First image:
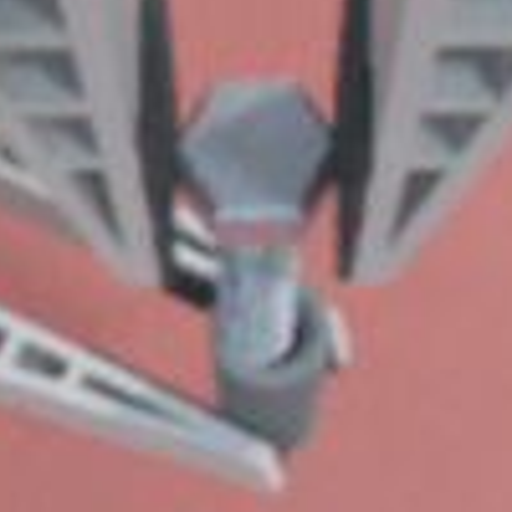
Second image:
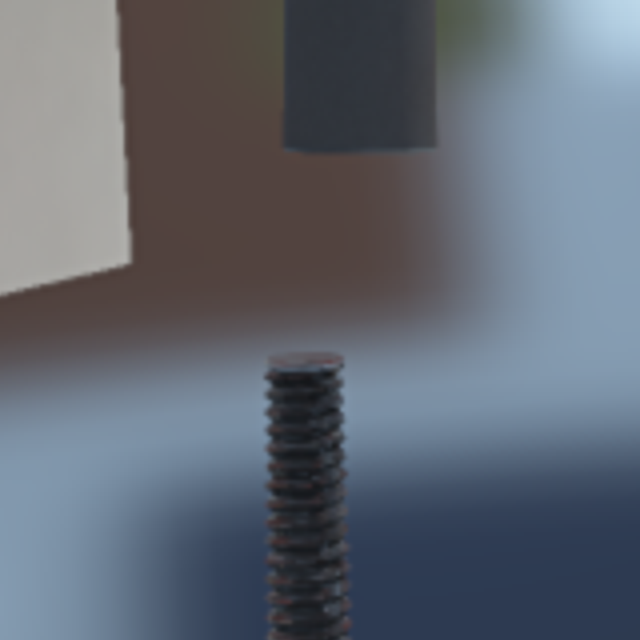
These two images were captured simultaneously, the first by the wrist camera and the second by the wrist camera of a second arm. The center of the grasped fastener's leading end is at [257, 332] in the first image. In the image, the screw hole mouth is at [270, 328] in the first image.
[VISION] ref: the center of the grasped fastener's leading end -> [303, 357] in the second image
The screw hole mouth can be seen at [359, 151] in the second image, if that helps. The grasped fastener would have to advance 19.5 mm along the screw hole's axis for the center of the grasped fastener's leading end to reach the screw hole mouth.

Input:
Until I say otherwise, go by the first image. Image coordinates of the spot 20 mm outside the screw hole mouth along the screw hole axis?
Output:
[270, 285]

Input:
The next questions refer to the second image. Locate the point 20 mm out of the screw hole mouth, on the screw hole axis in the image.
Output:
[359, 364]

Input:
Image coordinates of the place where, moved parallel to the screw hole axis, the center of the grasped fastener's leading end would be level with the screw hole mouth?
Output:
[305, 151]

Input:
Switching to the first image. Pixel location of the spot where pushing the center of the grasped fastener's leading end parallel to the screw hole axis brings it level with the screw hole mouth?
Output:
[257, 369]

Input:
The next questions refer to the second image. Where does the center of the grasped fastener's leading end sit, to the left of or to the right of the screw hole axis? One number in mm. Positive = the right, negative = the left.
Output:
-5

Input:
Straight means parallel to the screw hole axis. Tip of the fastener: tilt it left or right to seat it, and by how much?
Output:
Right by 2°

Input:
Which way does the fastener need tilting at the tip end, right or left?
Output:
Right

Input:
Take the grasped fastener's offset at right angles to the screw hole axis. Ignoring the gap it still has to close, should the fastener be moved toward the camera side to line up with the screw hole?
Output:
Yes

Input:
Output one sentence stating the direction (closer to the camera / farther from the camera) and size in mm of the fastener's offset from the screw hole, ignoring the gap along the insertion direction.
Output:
The fastener is 1 mm farther from the camera.

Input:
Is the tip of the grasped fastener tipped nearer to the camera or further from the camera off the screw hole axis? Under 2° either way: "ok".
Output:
ok
